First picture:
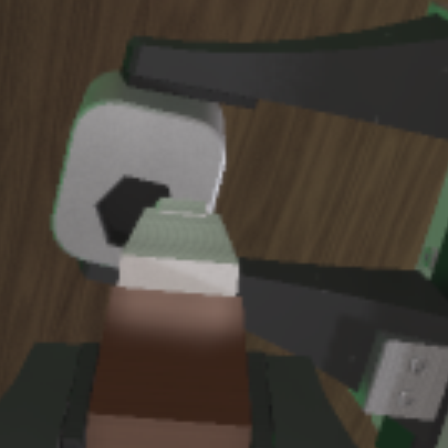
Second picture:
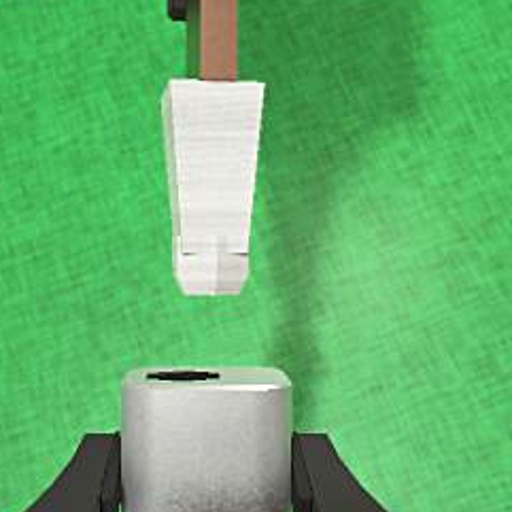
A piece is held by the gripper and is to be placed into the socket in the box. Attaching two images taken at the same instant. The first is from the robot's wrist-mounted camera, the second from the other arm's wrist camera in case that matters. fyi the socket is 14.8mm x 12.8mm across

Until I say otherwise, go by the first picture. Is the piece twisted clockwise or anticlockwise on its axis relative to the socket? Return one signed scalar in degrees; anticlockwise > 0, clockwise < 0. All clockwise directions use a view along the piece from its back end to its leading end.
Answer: 9

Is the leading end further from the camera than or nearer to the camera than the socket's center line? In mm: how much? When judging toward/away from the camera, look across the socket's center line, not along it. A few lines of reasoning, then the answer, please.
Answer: The first picture: leading end at (180, 227), socket at (137, 215)
The second picture: leading end at (209, 293), socket at (183, 375)
Let g be the gap along the axis, d the offset away from the first picture's camera, and s the offset to the right in the first picture
s ≈ 7.6 mm
In the first picture it looks 1.0 mm out along the axis: 0.33 g + 0.94 d - 0.05 s = 1.0
In the second picture it looks 14.5 mm out along the axis: 0.99 g - 0.01 d - 0.13 s = 14.5
Solving: g = 15.6 mm, d = -4.0 mm
Answer: 4.0 mm nearer

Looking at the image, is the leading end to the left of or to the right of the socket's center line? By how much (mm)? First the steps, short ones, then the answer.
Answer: Leading end at (180, 227), socket at (137, 215)
Gap along the axis ≈ 15.6 mm
Pushed straight in, it lands at (181, 198)
Its miss has a component of 42.6 px to the right
Scale that way ≈ 5.57 px/mm
Offset = 42.6 / 5.57 = 7.6 mm
Answer: 7.6 mm right
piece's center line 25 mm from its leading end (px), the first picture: (177, 283)
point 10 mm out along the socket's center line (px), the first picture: (134, 233)
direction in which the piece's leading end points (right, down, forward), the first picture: [0.00, -0.32, 0.95]
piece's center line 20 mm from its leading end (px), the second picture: (209, 180)
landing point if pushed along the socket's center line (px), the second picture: (209, 381)

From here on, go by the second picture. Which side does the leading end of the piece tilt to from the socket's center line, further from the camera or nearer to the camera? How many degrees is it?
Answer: 0°
